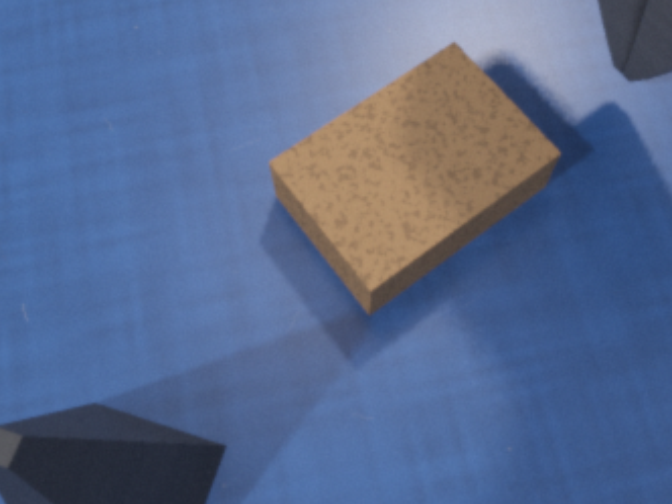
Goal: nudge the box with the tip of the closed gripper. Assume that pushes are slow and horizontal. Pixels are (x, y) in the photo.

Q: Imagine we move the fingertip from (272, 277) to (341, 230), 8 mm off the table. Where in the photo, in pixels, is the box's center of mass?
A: (413, 175)

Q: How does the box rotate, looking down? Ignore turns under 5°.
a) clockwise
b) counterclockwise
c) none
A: c
